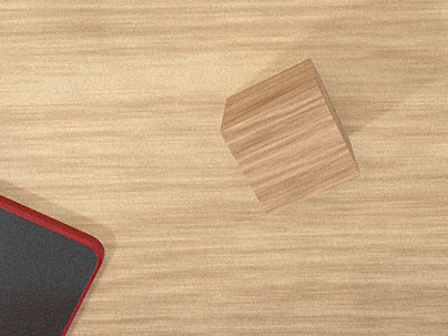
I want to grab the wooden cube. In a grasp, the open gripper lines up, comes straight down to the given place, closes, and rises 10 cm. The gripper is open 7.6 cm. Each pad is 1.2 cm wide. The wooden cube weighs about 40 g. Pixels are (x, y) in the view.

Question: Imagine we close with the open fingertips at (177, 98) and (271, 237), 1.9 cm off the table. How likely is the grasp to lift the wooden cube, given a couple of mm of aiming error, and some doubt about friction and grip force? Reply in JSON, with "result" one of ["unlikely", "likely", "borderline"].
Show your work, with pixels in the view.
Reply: Way in: clear.
Between the pads: nothing. They close 0.4 cm to the side of it.
Answer: {"result": "unlikely"}
